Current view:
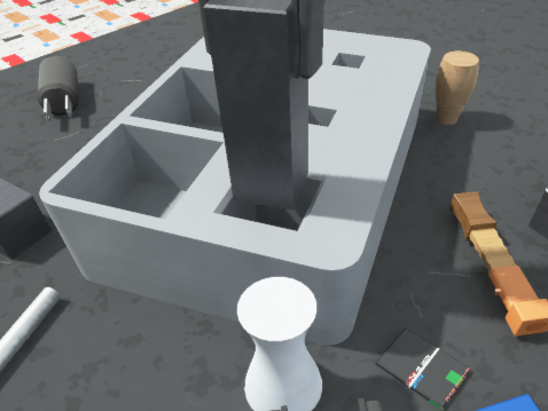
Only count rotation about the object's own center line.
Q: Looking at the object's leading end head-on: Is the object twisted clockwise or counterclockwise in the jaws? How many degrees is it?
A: 12.6° clockwise
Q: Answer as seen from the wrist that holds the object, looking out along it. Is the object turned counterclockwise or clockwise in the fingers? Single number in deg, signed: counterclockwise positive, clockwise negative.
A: +12.6
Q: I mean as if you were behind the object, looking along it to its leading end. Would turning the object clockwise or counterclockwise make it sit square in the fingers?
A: Clockwise
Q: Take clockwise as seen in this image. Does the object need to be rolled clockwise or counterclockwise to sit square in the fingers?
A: Clockwise
